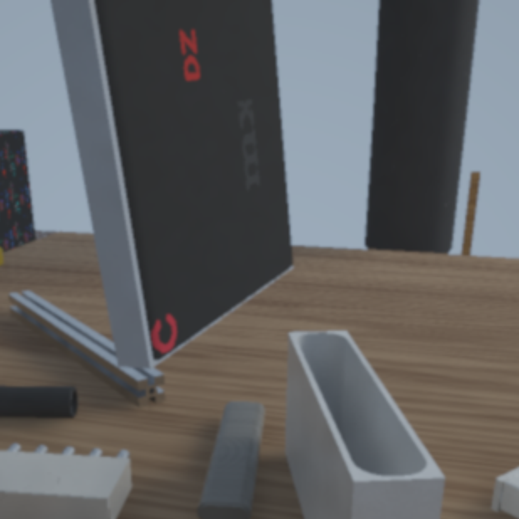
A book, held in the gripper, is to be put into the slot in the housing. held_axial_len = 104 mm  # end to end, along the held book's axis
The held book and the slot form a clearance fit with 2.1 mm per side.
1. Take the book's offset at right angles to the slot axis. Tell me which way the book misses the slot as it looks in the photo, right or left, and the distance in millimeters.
Left, 31 millimeters
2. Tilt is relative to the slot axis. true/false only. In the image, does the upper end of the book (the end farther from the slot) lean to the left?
true
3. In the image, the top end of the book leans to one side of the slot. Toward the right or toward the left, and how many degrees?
Toward the left, 6°
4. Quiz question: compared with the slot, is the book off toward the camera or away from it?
Away from it
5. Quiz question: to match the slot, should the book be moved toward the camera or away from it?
Toward it
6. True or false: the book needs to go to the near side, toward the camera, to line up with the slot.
True
